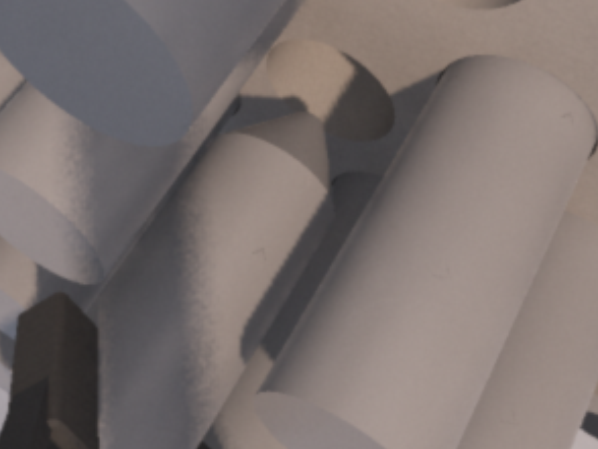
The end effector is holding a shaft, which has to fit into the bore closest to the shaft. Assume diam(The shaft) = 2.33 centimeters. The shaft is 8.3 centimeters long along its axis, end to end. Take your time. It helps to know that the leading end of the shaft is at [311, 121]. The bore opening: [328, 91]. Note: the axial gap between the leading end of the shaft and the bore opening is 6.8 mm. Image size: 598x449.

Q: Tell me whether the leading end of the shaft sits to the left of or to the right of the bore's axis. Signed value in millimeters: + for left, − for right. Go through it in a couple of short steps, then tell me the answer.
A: Tip at [311, 121], bore at [328, 91]
Gap along the axis ≈ 6.8 mm
Pushed straight in, it lands at [329, 92]
Its miss has a component of 1.5 px right
Scale that way ≈ 5.95 px/mm
Offset = 1.5 / 5.95 = 0.3 mm
Final answer: -0.3

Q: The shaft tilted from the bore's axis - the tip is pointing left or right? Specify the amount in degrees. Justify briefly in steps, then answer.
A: Tip at [311, 121]
50 mm back along its center line: [144, 372]
If it were straight, that would be at [144, 372]
The difference has a component of 0.6 px left
At about 7.15 px/mm, that's 0.6 / 7.15 = 0.1 mm
Its back end leans asin(0.1 / 50) = 0° that way
Final answer: 0 deg

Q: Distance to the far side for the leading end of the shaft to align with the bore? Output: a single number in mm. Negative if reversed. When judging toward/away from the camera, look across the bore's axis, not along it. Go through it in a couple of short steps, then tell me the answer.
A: Tip at [311, 121], bore at [328, 91]
Gap along the axis ≈ 6.8 mm
Pushed straight in, it lands at [329, 92]
Its miss has a component of 0.2 px to the far side
Scale that way ≈ 3.23 px/mm
Offset = 0.2 / 3.23 = 0.1 mm
Final answer: -0.1
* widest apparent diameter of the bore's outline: 144 px
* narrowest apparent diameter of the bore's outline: 78 px
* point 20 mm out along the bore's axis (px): [271, 178]
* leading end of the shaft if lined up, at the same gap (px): [309, 120]
